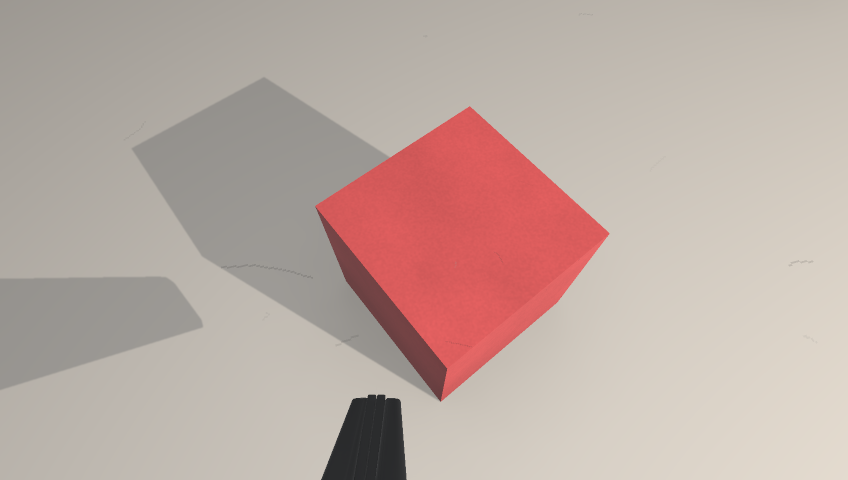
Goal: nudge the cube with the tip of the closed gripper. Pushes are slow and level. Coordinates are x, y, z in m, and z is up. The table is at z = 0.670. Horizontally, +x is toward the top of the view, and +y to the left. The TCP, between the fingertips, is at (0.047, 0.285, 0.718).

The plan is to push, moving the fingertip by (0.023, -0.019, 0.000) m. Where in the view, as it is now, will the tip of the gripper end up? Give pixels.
(457, 315)

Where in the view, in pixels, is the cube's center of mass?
(454, 261)

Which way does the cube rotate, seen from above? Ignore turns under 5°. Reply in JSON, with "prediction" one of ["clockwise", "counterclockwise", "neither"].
{"prediction": "counterclockwise"}
